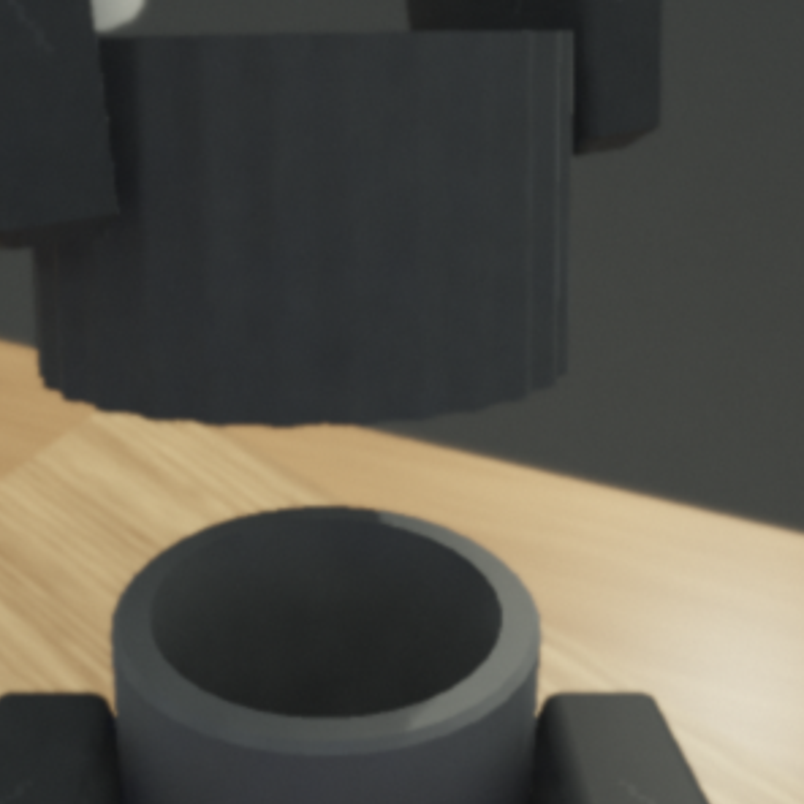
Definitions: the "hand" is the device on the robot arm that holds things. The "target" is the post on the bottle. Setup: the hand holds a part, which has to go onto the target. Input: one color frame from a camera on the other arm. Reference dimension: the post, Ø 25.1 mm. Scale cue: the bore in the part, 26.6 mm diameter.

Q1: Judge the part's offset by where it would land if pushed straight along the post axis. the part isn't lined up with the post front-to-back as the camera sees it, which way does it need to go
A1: forward, toward the camera

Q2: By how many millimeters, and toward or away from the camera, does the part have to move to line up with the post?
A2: 9.2 mm toward the camera.

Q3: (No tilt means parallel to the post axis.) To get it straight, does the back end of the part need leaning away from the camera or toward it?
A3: Toward the camera

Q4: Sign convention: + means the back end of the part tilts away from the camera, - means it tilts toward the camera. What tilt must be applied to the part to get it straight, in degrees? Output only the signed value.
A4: -12
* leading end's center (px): [304, 361]
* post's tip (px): [325, 607]
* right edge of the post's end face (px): [530, 606]
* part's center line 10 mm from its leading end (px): [301, 199]
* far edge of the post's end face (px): [324, 505]
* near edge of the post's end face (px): [327, 740]
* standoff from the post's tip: 11.7 mm
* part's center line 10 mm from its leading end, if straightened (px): [303, 206]
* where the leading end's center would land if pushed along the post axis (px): [305, 527]
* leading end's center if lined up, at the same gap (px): [325, 428]
